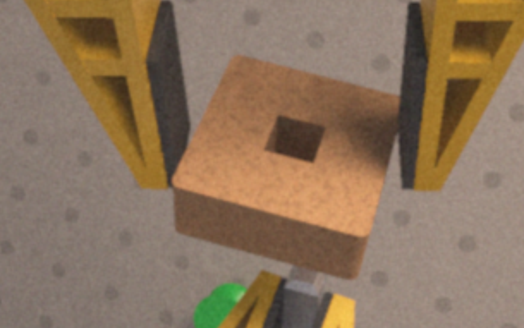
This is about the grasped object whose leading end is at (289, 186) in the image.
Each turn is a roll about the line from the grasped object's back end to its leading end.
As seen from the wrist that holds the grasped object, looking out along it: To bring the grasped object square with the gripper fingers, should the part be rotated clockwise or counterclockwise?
Counterclockwise
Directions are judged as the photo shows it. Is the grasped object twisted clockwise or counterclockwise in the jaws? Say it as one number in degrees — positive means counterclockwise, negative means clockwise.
-14
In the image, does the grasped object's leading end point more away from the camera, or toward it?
Away
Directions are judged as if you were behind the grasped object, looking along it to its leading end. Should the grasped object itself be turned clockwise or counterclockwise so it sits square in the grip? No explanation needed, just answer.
Counterclockwise
